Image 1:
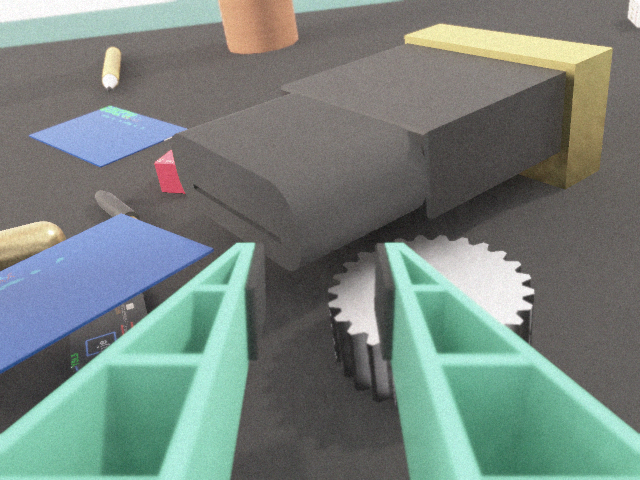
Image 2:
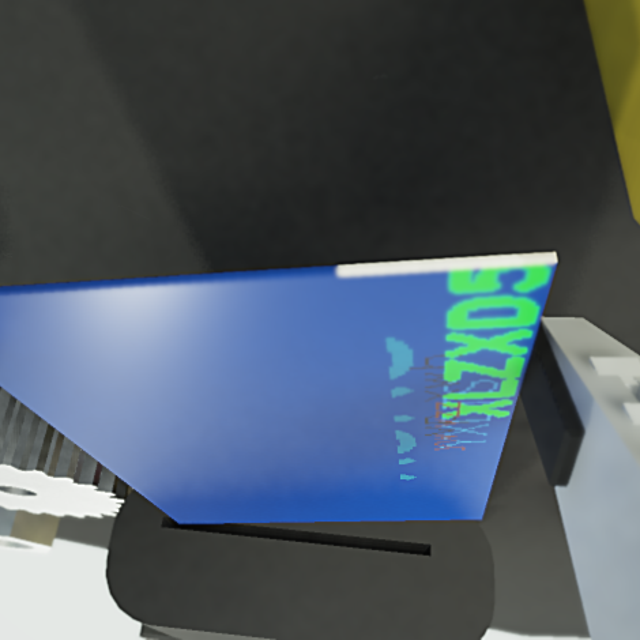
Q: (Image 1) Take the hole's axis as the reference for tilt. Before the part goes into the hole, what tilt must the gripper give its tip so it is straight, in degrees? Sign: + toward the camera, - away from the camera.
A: +7.1°

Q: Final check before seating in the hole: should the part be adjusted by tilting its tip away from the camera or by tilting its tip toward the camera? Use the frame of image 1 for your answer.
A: It should be adjusted by tilting its tip 7.1° toward the camera.

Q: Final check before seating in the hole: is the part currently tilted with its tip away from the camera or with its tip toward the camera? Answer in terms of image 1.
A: It is tilted with its tip 7.1° away from the camera.

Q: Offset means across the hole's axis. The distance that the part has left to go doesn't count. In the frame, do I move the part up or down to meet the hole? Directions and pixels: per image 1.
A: down

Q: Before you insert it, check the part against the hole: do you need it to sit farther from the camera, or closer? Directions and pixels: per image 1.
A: Closer

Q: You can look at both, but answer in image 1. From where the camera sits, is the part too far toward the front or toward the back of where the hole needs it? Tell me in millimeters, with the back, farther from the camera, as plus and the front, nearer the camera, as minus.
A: +5 mm

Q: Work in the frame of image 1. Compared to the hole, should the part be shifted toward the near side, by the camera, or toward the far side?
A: Toward the near side, 5 mm.

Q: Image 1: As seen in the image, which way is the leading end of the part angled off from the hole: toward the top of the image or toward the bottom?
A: top

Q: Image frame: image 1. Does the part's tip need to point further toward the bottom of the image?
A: Yes

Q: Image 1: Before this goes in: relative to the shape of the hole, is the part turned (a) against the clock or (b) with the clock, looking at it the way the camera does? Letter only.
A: a

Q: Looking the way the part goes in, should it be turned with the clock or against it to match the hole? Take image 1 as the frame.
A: With it

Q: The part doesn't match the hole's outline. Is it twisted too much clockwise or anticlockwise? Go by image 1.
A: anticlockwise
